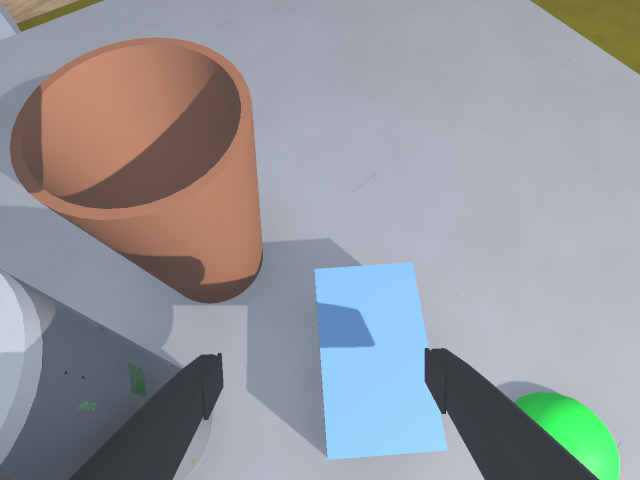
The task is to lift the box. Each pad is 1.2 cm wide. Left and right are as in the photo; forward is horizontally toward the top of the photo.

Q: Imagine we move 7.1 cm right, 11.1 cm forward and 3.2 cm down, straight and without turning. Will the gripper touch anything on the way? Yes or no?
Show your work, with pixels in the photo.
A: Path of the gripper's tip: (323, 367) to (460, 155)
Height above the table: 6.6 cm to 3.4 cm
Nothing is in the way.
Answer: No
